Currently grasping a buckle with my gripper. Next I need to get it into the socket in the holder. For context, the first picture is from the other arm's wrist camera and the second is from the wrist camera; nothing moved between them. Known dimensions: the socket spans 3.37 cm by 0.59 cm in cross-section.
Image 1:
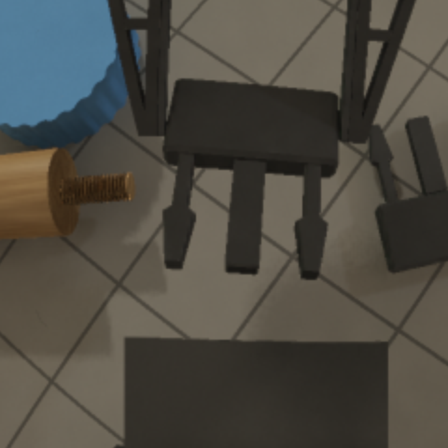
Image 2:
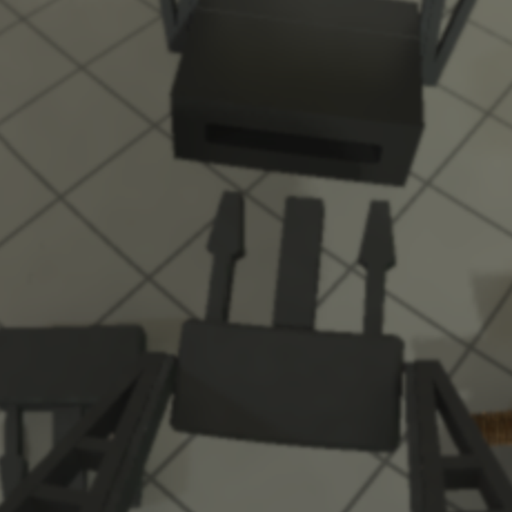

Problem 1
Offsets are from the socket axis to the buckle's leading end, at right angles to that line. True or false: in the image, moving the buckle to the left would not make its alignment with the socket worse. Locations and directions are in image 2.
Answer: True
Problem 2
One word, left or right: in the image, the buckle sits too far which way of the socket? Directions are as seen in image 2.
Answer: right
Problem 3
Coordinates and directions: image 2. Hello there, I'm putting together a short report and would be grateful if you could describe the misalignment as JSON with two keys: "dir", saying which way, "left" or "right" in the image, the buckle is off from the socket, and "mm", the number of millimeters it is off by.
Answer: {"dir": "right", "mm": 3.4}
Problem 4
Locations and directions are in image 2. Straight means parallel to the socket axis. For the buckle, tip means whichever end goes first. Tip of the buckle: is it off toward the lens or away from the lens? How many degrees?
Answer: Toward the lens, 15°
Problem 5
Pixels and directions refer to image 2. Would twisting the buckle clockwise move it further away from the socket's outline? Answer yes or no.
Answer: No
